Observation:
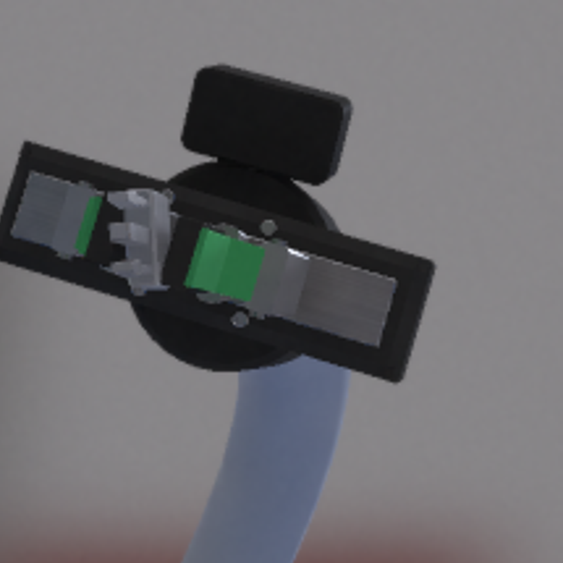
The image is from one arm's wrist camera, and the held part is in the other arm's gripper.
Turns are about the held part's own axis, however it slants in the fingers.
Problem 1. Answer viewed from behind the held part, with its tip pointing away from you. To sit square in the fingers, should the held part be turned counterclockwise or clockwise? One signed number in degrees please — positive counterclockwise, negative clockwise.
+21
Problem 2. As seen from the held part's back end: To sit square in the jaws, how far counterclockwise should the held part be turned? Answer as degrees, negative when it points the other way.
+21
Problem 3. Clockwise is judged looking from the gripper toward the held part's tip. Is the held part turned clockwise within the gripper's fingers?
yes
